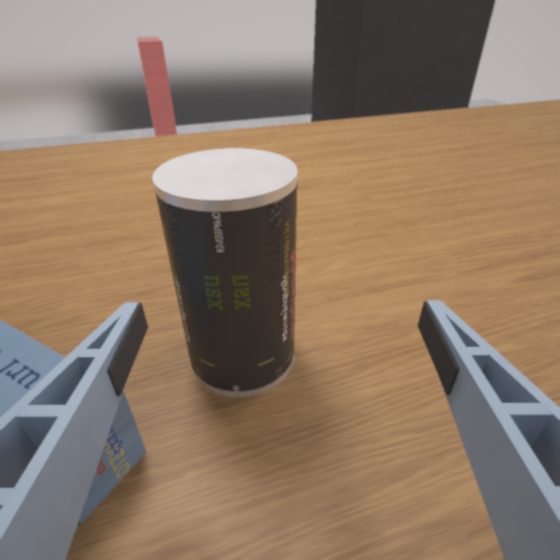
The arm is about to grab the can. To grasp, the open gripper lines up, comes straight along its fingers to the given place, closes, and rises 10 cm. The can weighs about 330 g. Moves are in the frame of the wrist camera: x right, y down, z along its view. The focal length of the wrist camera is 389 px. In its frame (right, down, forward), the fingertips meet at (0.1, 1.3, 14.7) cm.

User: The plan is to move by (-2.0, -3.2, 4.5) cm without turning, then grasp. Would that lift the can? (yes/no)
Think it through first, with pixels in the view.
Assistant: Open fingertips: (135, 242) and (346, 240)
Their height above the table: 8.9 cm
Way in: clear.
The fingers overlap it by 2.4 cm from their tips.
Width at the pads: 6.2 cm
Once gripped, the pads press on it about 20° from head-on.
Weight: about 330 g
Center of mass: (235, 277)
The pads can hold that.
Answer: yes
